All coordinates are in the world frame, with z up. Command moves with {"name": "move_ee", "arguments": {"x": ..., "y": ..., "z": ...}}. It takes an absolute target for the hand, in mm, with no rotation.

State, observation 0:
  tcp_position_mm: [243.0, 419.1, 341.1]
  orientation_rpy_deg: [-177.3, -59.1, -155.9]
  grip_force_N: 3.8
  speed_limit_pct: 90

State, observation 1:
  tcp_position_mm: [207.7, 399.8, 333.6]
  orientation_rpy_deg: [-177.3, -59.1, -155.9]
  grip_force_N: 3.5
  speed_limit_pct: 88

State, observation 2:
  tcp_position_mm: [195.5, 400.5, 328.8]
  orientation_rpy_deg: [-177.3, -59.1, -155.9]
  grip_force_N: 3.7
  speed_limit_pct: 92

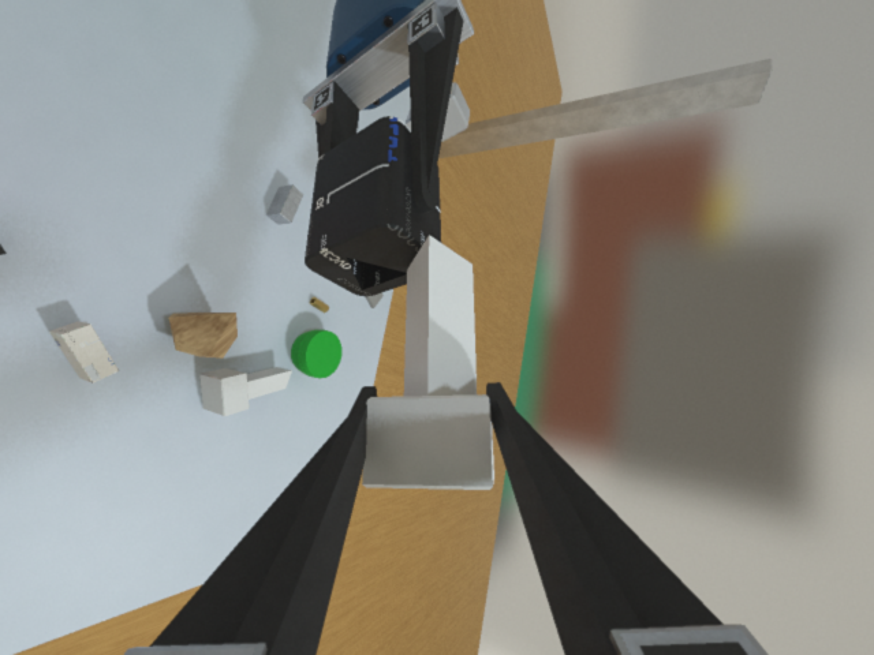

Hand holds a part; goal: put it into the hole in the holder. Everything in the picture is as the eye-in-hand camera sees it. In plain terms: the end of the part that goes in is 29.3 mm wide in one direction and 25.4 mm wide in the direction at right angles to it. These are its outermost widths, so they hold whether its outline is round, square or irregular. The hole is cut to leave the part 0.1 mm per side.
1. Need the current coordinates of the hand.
[195.5, 400.5, 328.8]
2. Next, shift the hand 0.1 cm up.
{"name": "move_ee", "arguments": {"x": 195.5, "y": 400.5, "z": 329.8}}
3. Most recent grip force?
3.7 N
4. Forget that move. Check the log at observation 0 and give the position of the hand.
[243.0, 419.1, 341.1]
